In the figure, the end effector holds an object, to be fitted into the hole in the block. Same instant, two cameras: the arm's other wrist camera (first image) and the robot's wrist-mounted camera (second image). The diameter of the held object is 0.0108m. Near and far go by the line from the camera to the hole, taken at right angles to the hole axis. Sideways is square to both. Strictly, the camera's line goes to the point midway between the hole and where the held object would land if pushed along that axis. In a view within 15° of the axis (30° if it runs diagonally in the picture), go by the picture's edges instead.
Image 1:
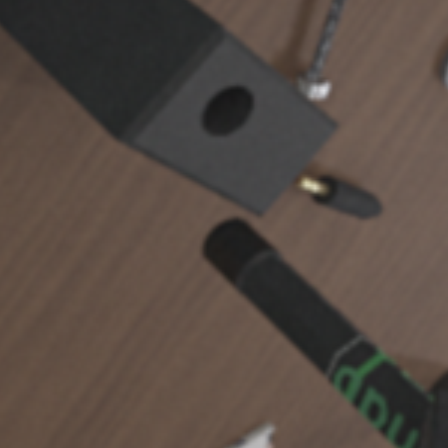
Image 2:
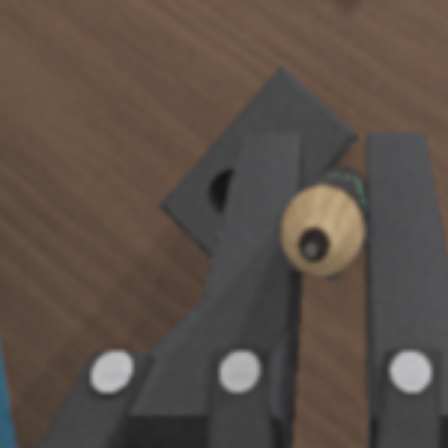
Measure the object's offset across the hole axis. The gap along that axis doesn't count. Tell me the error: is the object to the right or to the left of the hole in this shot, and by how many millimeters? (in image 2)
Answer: To the right, 28.3 millimeters
